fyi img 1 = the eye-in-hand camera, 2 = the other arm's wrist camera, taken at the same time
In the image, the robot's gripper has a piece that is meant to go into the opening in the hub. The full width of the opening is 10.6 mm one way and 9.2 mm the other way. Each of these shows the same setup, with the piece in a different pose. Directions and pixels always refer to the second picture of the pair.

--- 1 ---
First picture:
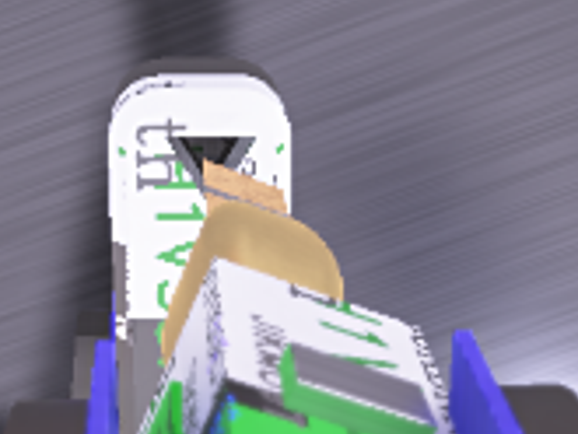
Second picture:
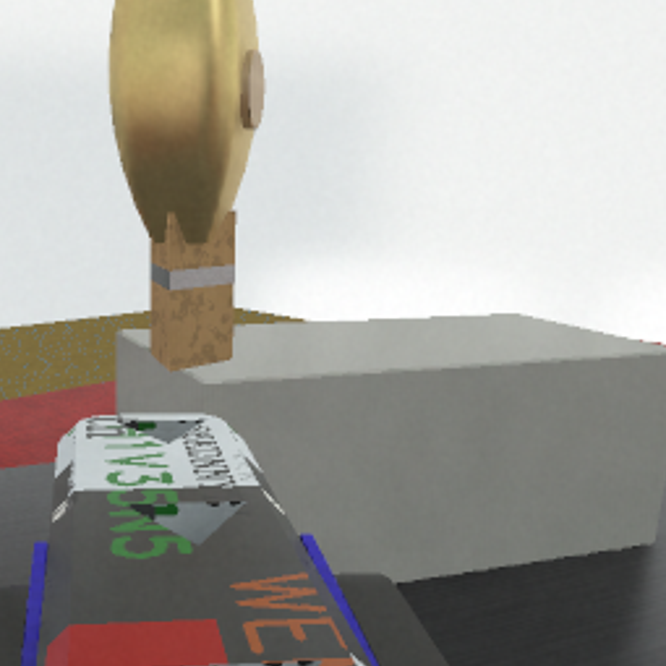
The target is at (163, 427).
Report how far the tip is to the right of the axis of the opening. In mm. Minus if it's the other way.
+2.2
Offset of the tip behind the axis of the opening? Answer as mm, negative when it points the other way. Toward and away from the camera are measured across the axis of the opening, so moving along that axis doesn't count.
-0.9
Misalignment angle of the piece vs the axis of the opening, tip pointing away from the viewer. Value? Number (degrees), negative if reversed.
0

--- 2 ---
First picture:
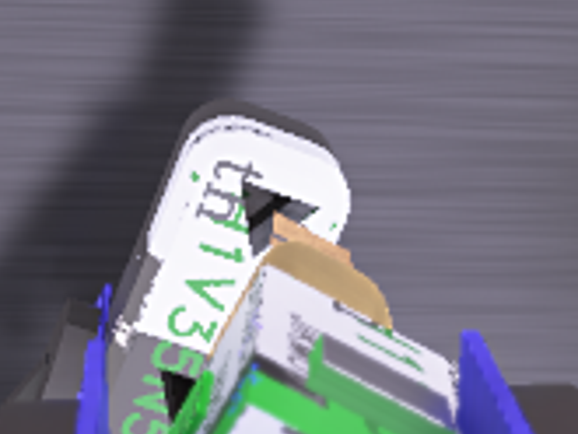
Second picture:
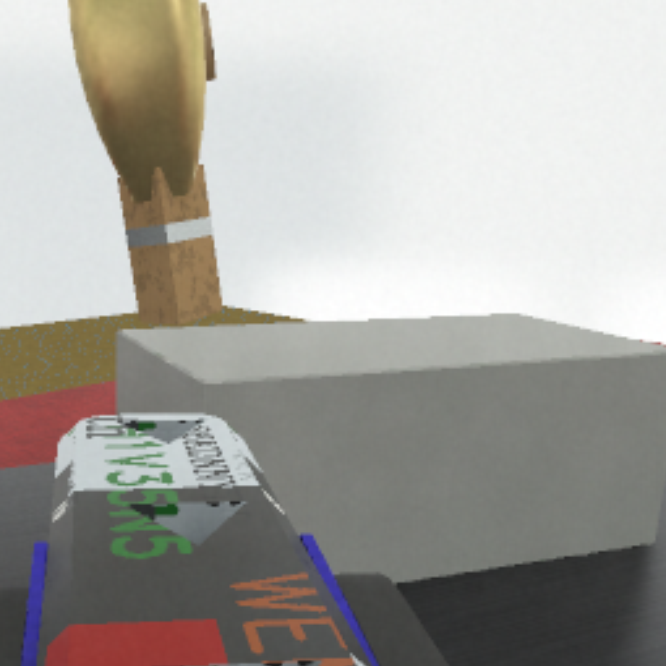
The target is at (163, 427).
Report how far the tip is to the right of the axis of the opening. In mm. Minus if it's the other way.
+1.8
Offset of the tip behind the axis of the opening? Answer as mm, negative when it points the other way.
+1.4
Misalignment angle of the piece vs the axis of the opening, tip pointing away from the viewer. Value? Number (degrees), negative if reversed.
-3

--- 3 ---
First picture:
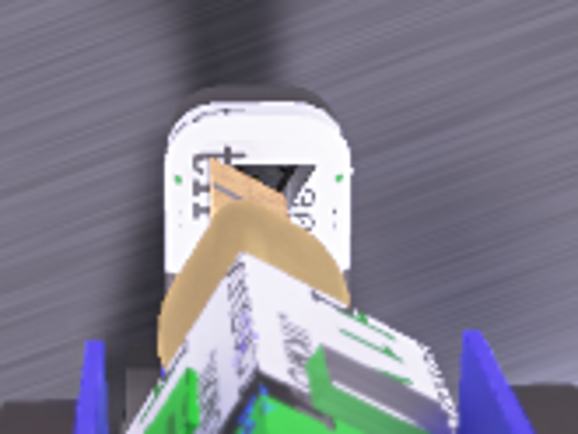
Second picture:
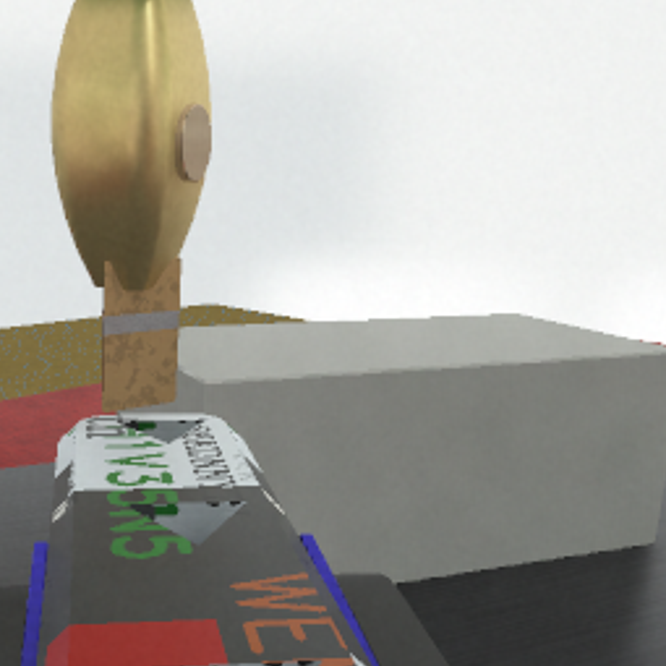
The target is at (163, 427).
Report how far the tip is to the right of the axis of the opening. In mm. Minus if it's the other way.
-4.1
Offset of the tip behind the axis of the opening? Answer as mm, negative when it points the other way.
+0.4
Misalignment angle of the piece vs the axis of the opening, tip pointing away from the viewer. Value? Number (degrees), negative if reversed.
+2

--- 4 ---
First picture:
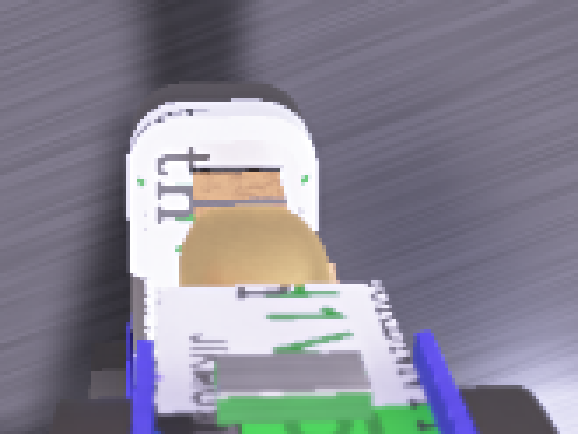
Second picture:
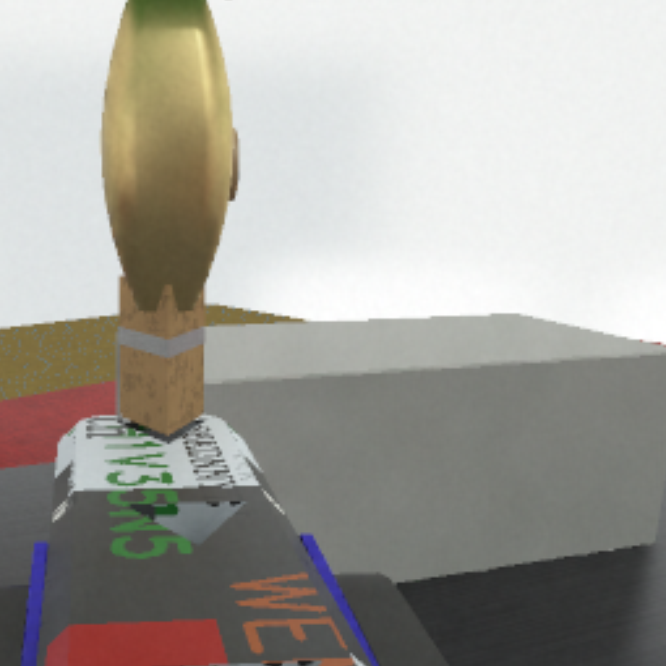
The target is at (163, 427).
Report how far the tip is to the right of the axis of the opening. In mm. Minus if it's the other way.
0.0
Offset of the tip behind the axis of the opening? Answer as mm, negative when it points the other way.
0.0
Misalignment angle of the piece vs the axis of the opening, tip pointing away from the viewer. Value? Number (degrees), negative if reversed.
0

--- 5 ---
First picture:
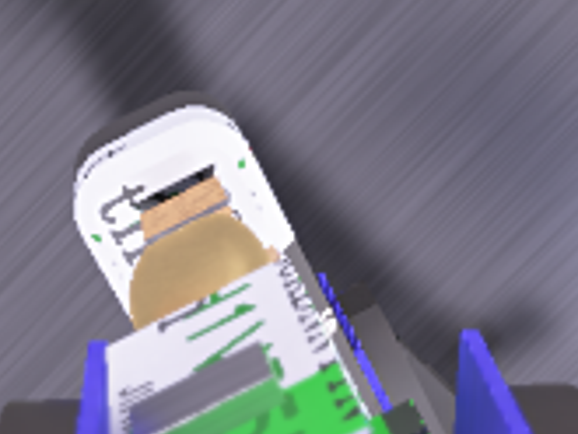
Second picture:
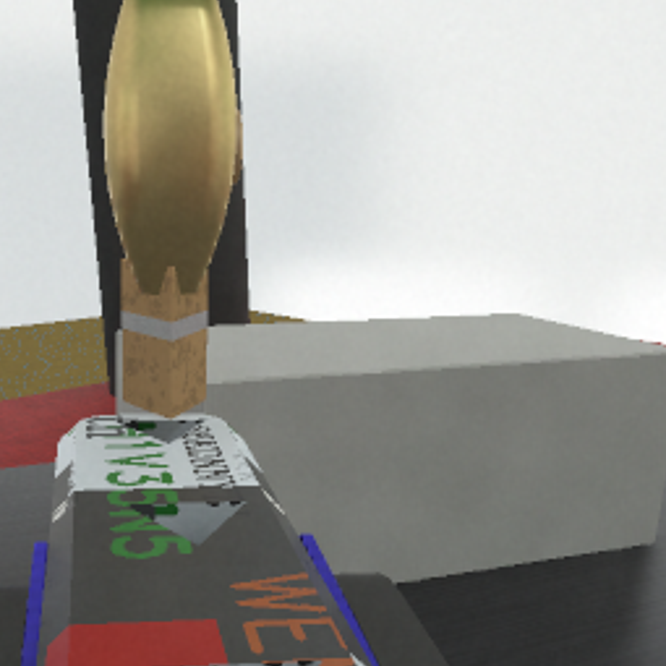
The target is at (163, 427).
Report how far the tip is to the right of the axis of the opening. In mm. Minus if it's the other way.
+0.3
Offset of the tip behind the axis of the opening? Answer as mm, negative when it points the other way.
-0.2
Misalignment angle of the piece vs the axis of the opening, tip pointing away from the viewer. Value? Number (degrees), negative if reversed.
0

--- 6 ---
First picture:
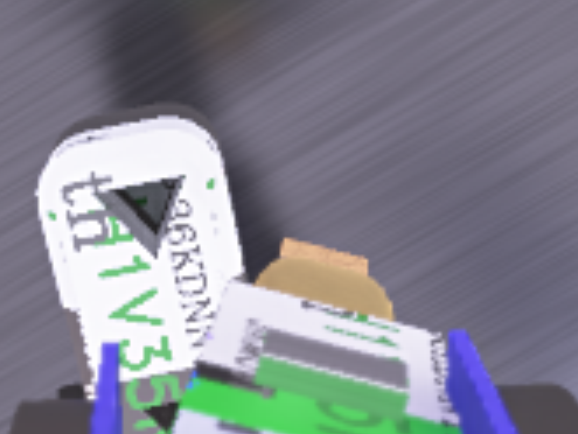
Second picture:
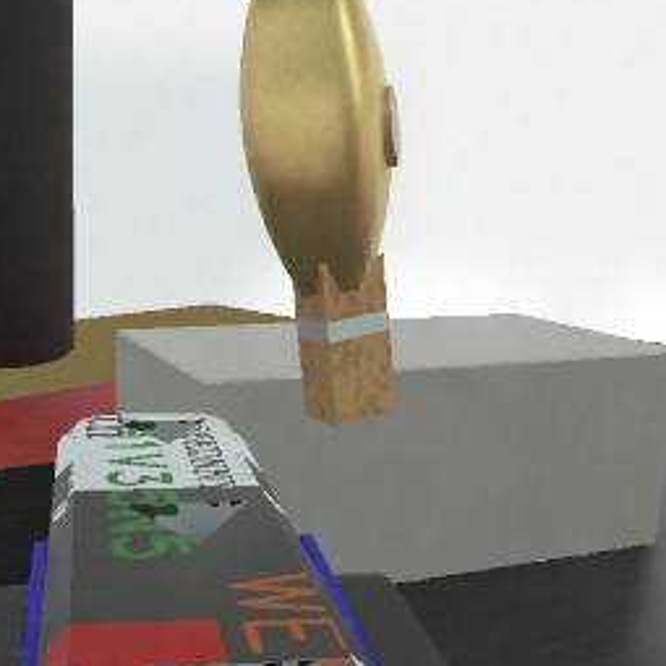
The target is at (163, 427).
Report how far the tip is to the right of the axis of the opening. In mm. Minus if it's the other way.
+19.2
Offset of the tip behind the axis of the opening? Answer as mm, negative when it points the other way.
-6.4
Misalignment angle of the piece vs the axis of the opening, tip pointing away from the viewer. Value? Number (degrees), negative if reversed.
-5
